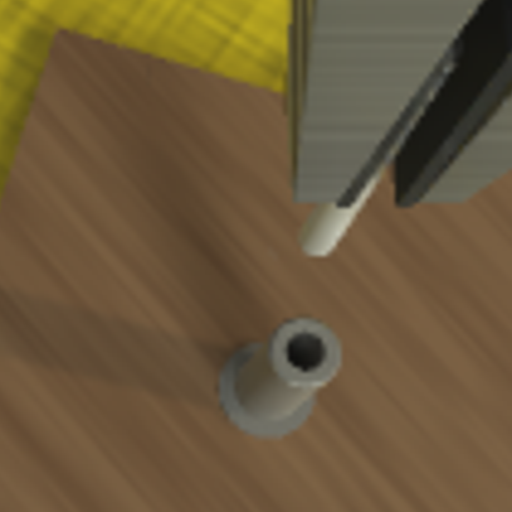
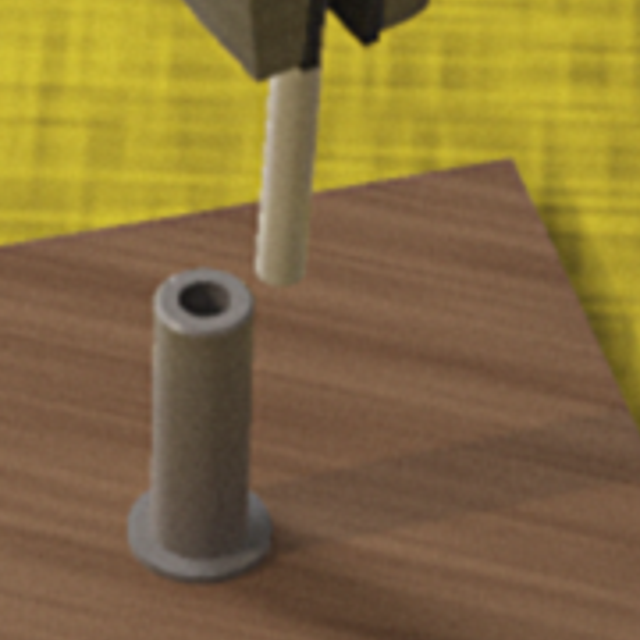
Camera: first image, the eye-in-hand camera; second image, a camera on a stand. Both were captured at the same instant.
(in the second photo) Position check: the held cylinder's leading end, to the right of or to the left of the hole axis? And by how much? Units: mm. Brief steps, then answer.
Lower end at [280, 269], hole at [204, 299]
Gap along the axis ≈ 11.1 mm
Pushed straight in, it lands at [277, 370]
Its miss has a component of 74.8 px to the right
Scale that way ≈ 12.17 px/mm
Offset = 74.8 / 12.17 = 6.1 mm
Answer: Right, 6.1 mm
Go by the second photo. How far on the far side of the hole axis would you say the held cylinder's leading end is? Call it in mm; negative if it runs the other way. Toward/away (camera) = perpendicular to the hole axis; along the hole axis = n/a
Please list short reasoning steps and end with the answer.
The second photo: lower end at [280, 269], hole at [204, 299]
The first photo: lower end at [316, 239], hole at [305, 351]
Let g be the gap along the axis, d the offset away from the second photo's camera, and s the offset to the right in the second photo
s ≈ 6.1 mm
In the second photo it looks 2.5 mm out along the axis: 0.74 g + 0.67 d = 2.5
In the first photo it looks 9.7 mm out along the axis: 0.27 g - 0.94 d - 0.2 s = 9.7
Solving: g = 11.0 mm, d = -8.4 mm
Answer: -8.4
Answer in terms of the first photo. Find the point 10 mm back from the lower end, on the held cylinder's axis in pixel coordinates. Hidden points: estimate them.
[334, 210]
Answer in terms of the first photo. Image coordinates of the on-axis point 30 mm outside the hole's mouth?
[363, 294]
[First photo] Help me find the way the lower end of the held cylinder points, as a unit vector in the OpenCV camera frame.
[0.01, 0.33, 0.94]
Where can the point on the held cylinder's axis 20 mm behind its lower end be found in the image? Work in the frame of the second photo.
[295, 88]
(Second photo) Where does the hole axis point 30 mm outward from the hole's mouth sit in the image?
[211, 21]
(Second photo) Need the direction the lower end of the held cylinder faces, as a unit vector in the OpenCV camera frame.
[-0.02, 0.69, 0.72]
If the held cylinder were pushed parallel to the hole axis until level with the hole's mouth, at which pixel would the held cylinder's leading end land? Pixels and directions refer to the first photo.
[298, 263]
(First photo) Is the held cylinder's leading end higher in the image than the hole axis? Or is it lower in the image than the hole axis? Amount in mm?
Higher, 10.4 mm
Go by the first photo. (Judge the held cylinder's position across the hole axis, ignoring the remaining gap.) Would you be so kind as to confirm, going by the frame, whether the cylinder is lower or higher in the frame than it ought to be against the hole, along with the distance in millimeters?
Higher, 10.4 mm
